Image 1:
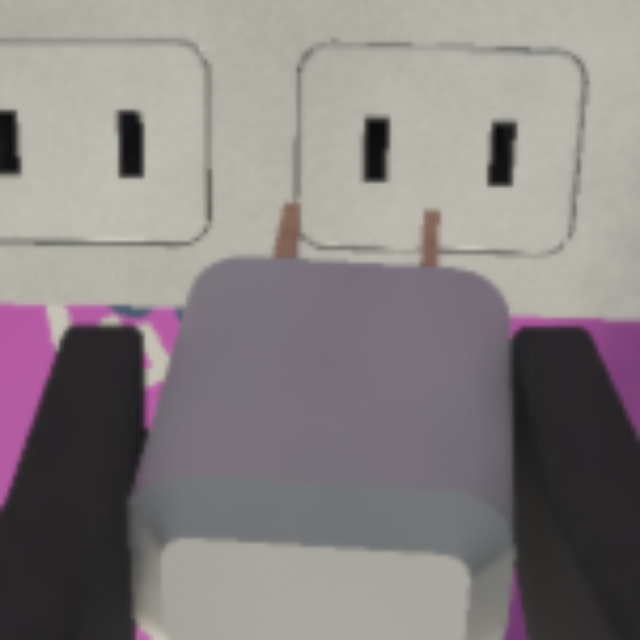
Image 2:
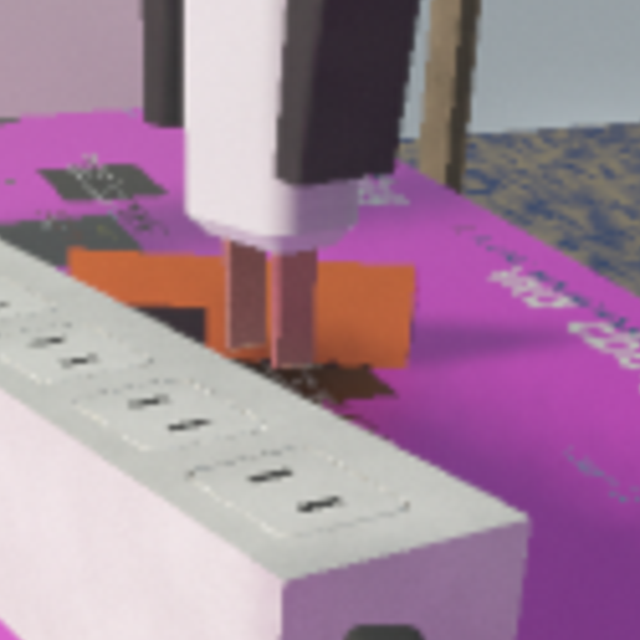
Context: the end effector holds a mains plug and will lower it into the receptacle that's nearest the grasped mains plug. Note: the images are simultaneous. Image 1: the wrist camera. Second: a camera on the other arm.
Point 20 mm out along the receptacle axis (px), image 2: (302, 358)
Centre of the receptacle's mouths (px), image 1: (439, 151)
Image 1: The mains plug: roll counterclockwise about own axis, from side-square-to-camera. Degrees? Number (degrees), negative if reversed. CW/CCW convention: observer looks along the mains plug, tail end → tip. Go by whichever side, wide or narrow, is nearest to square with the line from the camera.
5
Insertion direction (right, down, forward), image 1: [0.03, -0.56, 0.83]
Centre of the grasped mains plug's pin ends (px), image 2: (268, 356)
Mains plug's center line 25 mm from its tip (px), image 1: (343, 377)
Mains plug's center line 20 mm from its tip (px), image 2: (269, 215)
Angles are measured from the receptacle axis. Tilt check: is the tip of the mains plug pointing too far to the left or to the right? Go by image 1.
right
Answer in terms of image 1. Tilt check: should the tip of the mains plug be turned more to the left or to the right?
left
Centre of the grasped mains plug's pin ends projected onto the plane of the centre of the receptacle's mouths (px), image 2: (263, 472)
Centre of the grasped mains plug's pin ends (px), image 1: (361, 235)
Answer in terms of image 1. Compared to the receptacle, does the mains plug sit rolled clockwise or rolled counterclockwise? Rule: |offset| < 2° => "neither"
neither
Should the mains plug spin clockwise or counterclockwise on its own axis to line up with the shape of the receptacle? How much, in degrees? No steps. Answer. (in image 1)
0°
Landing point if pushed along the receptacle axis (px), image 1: (359, 153)
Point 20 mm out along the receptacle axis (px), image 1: (448, 243)
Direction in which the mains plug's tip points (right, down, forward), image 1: [0.09, -0.56, 0.83]
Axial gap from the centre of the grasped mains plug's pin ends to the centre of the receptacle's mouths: 18.1 mm
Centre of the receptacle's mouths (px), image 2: (295, 489)
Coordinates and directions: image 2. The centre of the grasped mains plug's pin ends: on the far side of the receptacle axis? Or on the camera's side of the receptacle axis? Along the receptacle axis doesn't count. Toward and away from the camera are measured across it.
Far side
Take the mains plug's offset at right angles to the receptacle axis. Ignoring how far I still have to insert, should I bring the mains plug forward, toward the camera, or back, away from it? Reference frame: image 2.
I should bring it forward.
